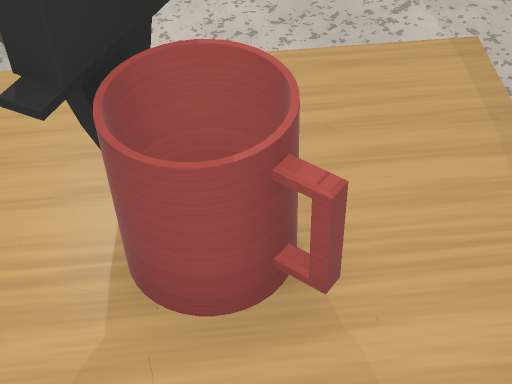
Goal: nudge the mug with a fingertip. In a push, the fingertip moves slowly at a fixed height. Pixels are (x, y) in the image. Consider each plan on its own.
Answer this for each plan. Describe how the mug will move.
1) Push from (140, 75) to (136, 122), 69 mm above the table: It slides, and turns counterclockwise by about 20° (seen from above).
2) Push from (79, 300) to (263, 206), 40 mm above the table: It slides, and turns counterclockwise by about 30° (seen from above).
